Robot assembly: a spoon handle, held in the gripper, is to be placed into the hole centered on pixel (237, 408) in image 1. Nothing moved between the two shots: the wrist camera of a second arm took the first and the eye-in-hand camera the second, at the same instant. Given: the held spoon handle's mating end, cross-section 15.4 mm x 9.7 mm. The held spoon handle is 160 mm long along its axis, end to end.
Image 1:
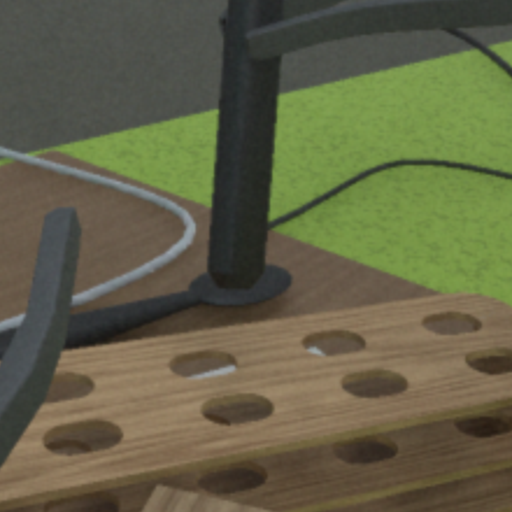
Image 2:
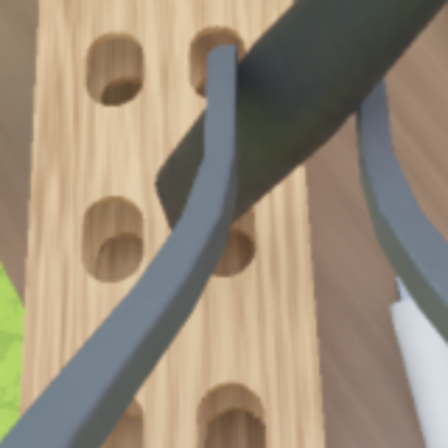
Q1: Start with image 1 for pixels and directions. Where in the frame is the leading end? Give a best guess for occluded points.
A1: (234, 287)
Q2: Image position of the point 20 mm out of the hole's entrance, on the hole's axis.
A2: (244, 333)
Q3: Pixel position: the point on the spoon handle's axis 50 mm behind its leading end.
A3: (250, 73)
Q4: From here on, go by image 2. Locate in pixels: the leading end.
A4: (184, 207)
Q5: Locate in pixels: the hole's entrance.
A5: (112, 238)
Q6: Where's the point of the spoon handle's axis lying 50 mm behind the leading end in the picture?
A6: (272, 111)
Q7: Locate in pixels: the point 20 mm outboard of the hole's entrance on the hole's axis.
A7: (96, 197)
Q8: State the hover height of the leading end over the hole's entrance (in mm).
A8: 23.3 mm
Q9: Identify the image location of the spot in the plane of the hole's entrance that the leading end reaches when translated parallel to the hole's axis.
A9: (194, 255)
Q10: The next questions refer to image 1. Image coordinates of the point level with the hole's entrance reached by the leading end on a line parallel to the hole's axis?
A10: (227, 372)
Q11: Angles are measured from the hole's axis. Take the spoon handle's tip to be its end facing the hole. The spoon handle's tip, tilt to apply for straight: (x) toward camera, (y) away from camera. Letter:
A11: y
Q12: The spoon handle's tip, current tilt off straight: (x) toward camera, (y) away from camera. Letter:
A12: x
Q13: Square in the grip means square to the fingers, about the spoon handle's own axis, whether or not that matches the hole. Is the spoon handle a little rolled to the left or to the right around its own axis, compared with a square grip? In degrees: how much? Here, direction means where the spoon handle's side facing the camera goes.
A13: right, 21°
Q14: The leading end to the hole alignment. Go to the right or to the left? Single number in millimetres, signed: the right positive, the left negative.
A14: 3.0
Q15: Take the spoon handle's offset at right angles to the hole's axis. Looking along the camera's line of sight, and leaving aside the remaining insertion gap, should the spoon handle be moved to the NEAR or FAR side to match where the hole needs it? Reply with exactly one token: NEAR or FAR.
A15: NEAR
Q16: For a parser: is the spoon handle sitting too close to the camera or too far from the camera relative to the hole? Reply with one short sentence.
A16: It is too far from the camera.
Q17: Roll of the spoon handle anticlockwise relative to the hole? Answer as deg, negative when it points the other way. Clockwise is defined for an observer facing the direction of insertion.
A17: 21
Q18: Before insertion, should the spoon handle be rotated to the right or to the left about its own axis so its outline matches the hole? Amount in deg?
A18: left, 21°
